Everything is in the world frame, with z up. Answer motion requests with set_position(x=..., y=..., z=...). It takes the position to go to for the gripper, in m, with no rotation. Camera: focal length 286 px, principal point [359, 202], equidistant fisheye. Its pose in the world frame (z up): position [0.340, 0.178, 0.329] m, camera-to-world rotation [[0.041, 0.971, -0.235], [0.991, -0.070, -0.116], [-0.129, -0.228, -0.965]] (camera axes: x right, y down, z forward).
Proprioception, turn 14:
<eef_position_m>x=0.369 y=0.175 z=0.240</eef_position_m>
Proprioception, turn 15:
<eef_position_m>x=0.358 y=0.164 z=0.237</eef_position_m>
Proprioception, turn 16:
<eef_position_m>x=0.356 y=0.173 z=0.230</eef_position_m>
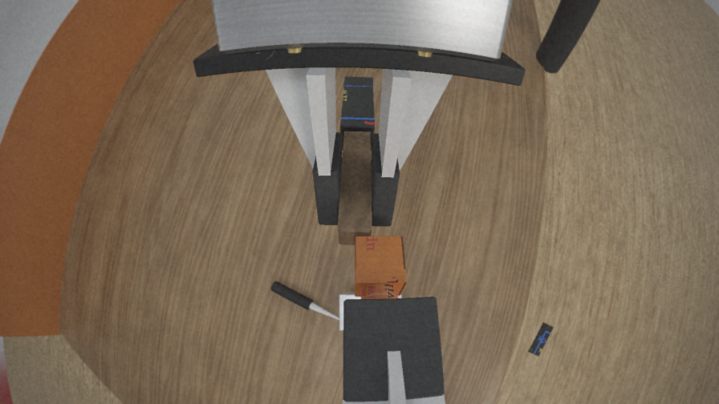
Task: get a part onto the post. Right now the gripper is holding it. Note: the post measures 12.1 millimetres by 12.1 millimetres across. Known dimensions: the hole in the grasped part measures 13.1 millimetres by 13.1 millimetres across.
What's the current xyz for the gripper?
x=0.356 y=0.173 z=0.230

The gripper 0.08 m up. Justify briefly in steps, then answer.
Now at x=0.356 y=0.173 z=0.230
Move by x=0.000 y=0.000 z=0.080
x: 0.356 + 0.000 = 0.356
y: 0.173 + 0.000 = 0.173
z: 0.230 + 0.080 = 0.310
So: set_position(x=0.356, y=0.173, z=0.310)

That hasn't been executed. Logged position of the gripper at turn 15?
x=0.358 y=0.164 z=0.237
